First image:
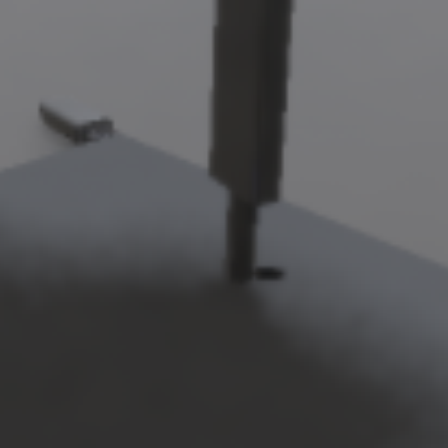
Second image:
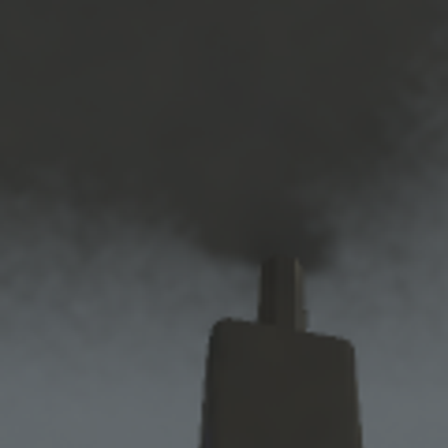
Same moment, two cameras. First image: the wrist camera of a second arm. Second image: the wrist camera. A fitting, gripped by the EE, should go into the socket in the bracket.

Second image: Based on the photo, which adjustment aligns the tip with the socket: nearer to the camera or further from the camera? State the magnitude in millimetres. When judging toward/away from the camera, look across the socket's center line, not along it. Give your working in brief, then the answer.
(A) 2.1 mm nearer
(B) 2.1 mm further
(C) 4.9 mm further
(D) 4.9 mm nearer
The second image: tip at [280, 273], socket at [282, 320]
The first image: tip at [239, 276], socket at [268, 273]
Let g be the gap along the axis, d the offset away from the second image's camera, and s the offset to the right in the second image
s ≈ 0.2 mm
In the second image it looks -3.6 mm out along the axis: 0.51 g + 0.86 d = -3.6
In the first image it looks -0.5 mm out along the axis: 0.9 g + 0.34 d + 0.29 s = -0.5
Solving: g = 1.2 mm, d = -4.9 mm
=> C
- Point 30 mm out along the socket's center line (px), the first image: [275, 33]
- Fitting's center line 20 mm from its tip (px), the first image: [247, 119]
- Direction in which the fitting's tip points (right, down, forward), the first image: [-0.07, 0.84, 0.55]
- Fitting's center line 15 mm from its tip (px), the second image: [280, 376]
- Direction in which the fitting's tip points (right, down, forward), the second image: [0.00, -0.46, 0.89]
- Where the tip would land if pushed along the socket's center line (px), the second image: [280, 265]
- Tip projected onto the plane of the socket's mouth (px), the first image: [239, 286]
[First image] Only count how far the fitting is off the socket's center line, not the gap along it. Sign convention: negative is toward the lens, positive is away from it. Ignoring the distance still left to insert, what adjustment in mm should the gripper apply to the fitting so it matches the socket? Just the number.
3.7
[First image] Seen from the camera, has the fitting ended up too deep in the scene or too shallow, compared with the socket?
Too shallow
